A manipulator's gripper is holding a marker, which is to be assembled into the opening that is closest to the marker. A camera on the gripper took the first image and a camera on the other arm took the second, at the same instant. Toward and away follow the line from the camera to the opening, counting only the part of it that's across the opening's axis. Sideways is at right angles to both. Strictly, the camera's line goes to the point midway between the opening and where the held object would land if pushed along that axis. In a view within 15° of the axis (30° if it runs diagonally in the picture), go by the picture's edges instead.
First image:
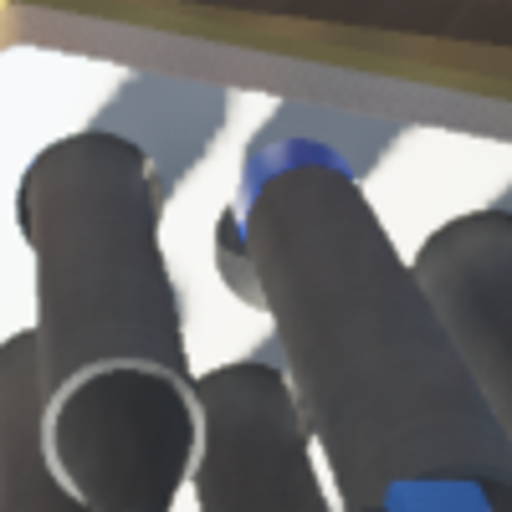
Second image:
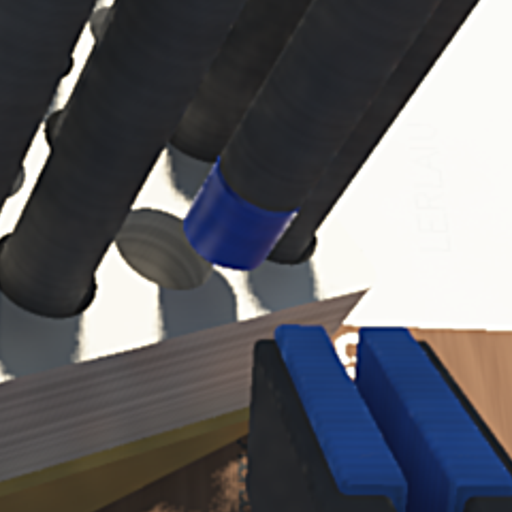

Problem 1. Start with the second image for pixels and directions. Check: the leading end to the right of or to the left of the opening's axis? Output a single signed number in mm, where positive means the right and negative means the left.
7.0
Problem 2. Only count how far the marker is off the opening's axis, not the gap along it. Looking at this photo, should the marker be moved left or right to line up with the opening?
It should be moved left.
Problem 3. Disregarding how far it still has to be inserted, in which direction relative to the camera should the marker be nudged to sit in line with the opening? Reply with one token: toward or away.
away
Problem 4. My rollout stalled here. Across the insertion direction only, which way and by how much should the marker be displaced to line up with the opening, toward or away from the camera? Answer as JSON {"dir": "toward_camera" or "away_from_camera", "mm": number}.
{"dir": "away_from_camera", "mm": 2.6}
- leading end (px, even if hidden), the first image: [295, 198]
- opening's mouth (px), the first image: [286, 244]
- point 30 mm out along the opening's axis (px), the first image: [317, 317]
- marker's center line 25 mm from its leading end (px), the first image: [322, 256]
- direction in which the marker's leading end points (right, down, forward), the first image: [0.00, -0.34, 0.94]
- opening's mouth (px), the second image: [163, 247]
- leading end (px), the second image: [222, 240]
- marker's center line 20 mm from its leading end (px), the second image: [283, 145]
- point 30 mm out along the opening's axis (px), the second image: [247, 106]
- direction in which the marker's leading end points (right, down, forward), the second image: [-0.34, 0.61, 0.72]
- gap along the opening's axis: 9.3 mm
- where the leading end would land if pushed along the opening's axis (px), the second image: [196, 280]
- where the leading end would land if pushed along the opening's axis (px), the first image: [286, 179]
